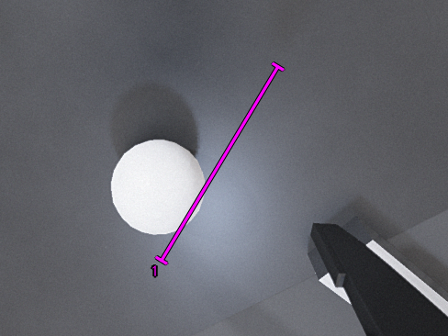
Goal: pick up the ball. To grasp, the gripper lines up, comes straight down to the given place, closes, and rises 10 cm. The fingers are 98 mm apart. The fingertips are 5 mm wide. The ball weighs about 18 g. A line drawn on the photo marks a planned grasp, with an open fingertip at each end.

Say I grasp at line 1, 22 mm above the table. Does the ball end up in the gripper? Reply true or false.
false
